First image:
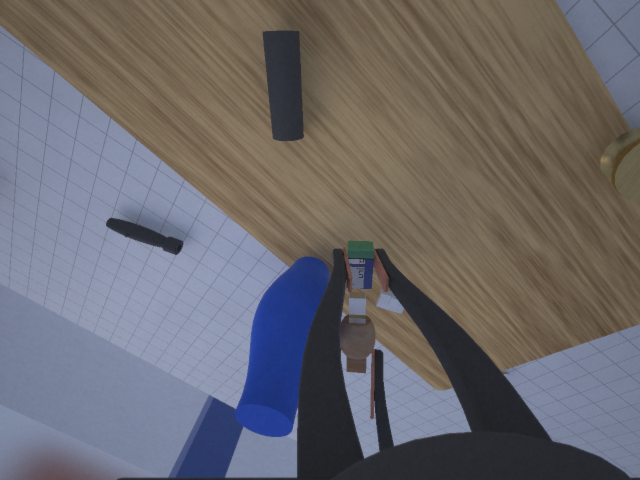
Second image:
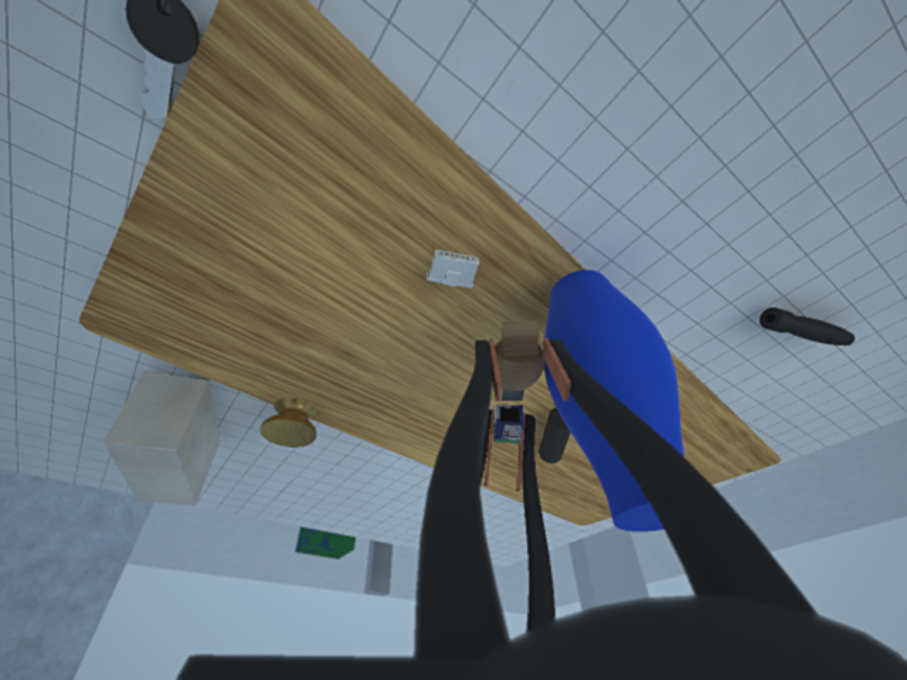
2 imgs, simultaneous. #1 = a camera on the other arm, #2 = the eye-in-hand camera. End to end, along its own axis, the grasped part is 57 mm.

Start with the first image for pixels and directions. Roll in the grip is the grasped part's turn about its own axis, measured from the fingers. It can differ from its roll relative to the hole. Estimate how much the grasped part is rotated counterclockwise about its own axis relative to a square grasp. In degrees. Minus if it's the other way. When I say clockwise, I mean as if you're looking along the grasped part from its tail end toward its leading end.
0
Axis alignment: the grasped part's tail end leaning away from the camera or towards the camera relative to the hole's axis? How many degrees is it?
towards, 3°
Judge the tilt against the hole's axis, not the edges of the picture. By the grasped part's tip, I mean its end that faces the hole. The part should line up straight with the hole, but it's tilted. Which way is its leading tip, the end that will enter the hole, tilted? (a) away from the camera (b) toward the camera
a
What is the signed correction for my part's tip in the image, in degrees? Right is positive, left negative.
2°
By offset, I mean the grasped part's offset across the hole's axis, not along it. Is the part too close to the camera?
No.
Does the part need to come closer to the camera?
Yes.
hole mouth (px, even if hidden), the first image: x=358, y=283
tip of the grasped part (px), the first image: x=357, y=295
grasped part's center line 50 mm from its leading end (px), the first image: x=356, y=361
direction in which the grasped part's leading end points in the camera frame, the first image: [-0.03, -0.93, -0.37]
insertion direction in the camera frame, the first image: [-0.01, -0.91, -0.42]
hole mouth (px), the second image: x=509, y=414
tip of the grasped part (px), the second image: x=511, y=394
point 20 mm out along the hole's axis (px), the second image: x=513, y=395
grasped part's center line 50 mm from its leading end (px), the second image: x=519, y=338
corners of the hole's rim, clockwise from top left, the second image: x=499, y=407, x=519, y=408, x=520, y=422, x=499, y=421
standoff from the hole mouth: 11.4 mm
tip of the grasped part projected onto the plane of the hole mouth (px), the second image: x=509, y=405
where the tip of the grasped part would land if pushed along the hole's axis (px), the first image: x=358, y=278
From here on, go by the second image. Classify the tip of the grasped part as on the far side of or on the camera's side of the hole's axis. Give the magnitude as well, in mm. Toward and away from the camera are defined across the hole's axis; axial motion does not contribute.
far side, 5.0 mm
